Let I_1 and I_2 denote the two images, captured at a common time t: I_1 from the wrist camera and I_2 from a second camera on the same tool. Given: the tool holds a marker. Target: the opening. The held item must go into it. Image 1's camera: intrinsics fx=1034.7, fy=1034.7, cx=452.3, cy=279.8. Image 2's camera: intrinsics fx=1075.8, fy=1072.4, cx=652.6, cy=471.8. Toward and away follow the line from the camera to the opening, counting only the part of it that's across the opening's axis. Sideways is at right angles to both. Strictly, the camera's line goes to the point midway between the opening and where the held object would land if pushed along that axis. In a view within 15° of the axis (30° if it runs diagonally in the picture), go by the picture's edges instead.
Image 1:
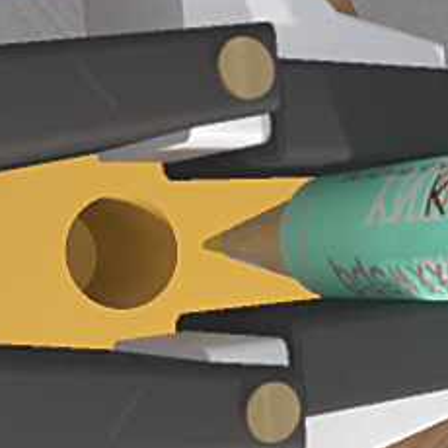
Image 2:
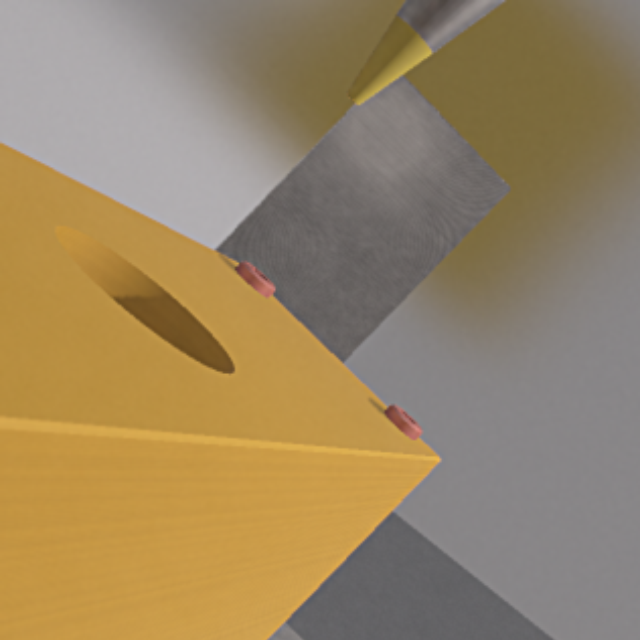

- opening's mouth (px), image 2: [149, 301]
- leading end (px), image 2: [352, 99]
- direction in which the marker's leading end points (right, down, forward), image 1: [-0.64, 0.01, 0.77]
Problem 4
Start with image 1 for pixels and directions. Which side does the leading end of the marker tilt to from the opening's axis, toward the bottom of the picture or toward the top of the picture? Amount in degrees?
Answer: 0°
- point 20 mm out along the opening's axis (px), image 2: [333, 111]
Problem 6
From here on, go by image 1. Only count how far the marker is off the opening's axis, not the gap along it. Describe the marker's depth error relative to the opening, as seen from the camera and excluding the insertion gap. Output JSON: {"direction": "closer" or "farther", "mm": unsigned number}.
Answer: {"direction": "farther", "mm": 1.5}
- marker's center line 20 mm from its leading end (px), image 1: [293, 239]
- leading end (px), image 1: [206, 245]
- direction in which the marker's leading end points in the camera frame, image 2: [-0.69, 0.72, 0.00]
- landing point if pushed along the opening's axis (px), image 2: [156, 302]
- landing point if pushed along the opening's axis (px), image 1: [134, 249]
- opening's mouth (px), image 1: [123, 251]
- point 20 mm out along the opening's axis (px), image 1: [189, 248]
